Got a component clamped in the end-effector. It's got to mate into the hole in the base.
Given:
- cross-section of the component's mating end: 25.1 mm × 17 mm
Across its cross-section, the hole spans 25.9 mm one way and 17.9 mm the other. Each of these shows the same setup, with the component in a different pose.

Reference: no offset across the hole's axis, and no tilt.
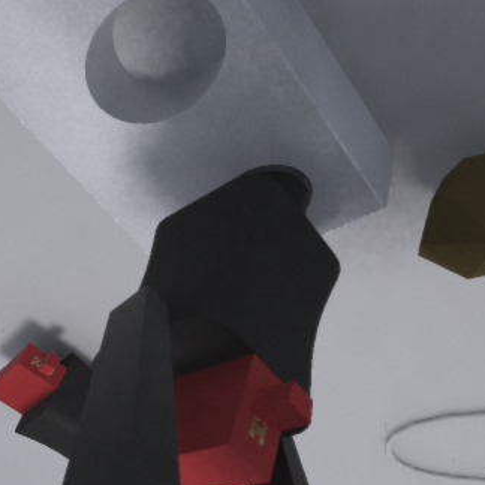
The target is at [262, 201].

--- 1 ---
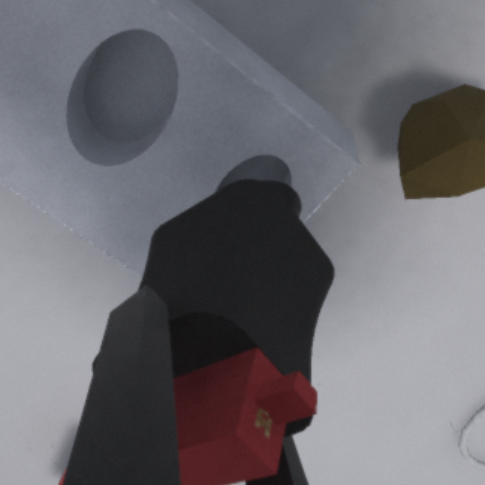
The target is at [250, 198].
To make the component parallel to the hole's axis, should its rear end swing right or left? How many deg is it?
Right, 6 degrees

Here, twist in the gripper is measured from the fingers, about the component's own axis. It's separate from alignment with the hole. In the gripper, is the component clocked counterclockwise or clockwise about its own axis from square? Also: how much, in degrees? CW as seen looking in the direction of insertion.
0 degrees

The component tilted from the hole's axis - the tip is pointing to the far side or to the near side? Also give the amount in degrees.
Near side, 10 degrees
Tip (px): [254, 213]
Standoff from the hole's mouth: 14 mm

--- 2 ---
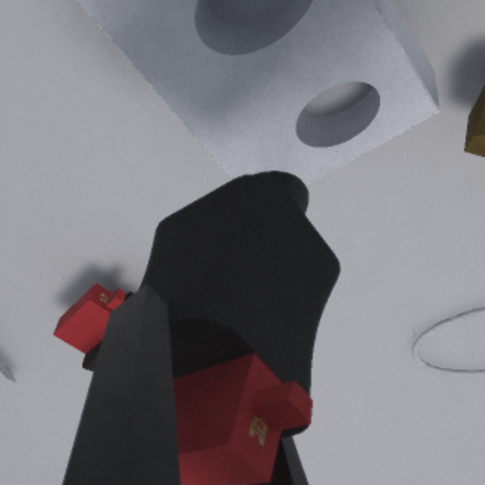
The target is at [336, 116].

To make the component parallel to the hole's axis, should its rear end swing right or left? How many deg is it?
Right, 6 degrees

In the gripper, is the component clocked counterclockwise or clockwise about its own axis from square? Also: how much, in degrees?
0 degrees
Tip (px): [261, 204]
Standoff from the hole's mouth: 53 mm
